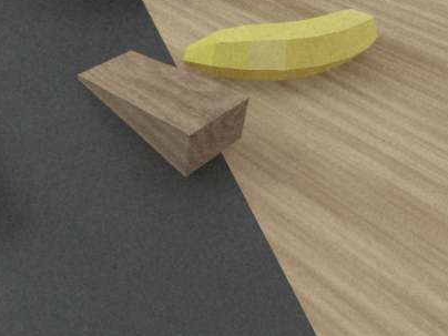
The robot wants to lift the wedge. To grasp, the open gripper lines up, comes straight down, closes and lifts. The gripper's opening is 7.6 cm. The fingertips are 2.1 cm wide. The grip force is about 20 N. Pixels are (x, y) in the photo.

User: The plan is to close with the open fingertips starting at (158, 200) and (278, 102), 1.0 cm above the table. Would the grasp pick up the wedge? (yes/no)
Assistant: yes
